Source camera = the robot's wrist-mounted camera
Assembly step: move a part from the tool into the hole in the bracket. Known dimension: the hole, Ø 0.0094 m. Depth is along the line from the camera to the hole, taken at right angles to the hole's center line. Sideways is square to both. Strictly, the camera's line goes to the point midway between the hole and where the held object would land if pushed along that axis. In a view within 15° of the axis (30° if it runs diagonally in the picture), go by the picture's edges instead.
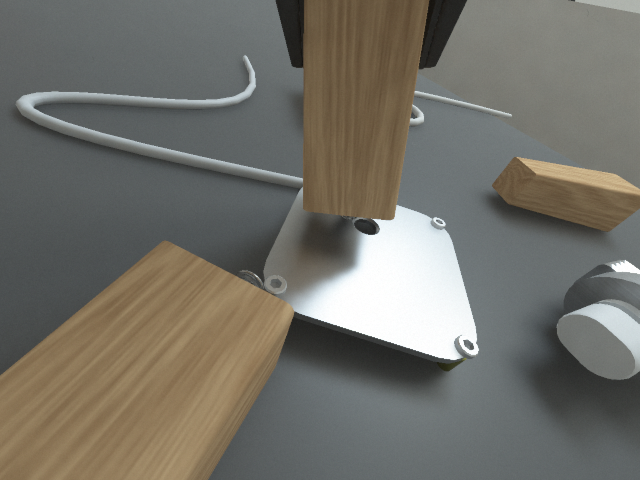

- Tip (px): [350, 214]
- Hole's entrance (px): [366, 225]
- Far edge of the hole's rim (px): [368, 218]
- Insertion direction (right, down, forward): [-0.25, 0.70, 0.66]
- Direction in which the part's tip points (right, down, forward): [0.01, 0.73, 0.68]
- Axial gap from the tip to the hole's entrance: 1.9 mm
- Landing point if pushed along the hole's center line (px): [348, 217]
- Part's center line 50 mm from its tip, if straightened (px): [409, 72]
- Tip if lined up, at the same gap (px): [368, 221]

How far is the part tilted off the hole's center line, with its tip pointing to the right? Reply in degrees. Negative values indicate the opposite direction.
14
